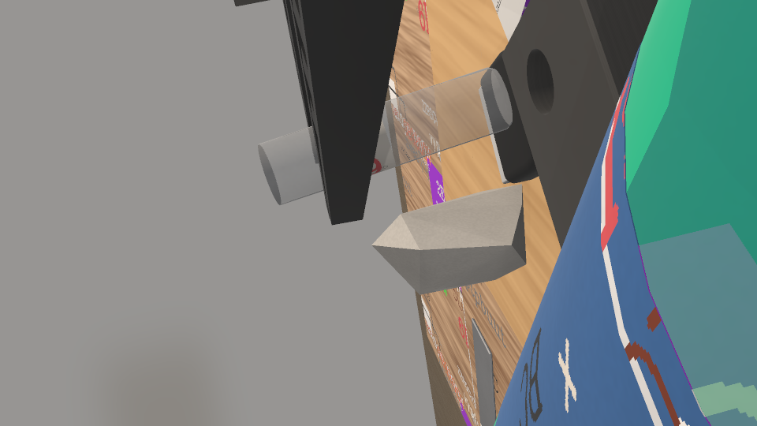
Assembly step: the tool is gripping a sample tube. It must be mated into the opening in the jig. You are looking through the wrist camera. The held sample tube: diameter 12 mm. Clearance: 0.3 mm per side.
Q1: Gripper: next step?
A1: Tilt the sample tube's tail end 6° toward the top of the picture and 5° to the near side, pivoting on its tip. Move the sample tube 1.2 mm toward the top of the picture and 1.9 mm to the far side. Then guide it straight in.
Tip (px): (501, 97)
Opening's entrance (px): (539, 82)
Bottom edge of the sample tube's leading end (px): (510, 124)
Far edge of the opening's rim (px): (528, 84)
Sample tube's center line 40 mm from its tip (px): (297, 165)
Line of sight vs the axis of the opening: 68°
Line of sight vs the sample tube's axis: 77°
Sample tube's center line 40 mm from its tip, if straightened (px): (289, 142)
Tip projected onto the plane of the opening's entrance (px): (544, 87)
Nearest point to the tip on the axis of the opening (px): (497, 91)
